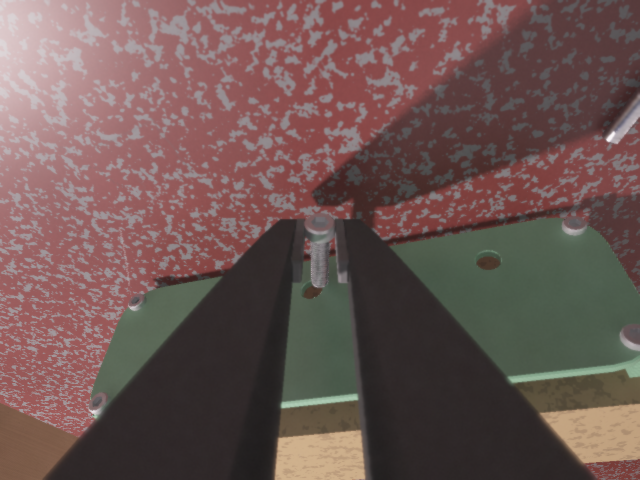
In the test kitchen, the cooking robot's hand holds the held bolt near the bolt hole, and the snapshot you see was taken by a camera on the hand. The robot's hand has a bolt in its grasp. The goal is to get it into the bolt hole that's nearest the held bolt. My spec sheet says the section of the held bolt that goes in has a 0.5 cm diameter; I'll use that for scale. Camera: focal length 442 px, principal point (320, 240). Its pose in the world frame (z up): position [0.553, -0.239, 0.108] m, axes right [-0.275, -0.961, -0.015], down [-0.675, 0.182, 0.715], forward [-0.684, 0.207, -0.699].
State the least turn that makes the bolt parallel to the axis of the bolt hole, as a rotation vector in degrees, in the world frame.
[0, -1, 16]
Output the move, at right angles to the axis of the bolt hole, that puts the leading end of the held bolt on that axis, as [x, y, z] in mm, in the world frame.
[0.0, 2.7, 1.7]
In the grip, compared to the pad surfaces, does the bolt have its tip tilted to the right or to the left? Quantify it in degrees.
0°
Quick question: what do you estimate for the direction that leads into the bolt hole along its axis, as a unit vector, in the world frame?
[-1.00, 0.00, 0.00]
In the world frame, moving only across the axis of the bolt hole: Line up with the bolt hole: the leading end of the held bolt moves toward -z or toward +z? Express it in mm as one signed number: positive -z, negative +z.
-2
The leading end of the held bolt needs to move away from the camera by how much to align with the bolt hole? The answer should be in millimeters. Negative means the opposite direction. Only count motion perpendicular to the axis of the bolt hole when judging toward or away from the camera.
-1
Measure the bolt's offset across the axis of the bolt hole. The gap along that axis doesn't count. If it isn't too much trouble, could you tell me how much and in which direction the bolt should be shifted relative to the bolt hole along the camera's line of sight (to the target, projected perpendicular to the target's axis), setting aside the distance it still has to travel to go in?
1 mm toward the camera
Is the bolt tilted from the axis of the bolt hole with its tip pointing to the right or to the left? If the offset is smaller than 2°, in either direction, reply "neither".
Left
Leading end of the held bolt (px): (319, 281)
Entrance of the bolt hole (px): (311, 289)
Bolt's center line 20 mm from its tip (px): (319, 230)
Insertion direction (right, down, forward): [0.28, 0.68, 0.68]
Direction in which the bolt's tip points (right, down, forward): [0.00, 0.71, 0.71]
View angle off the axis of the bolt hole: 41°
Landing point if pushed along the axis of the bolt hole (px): (320, 283)
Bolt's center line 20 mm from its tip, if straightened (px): (298, 233)
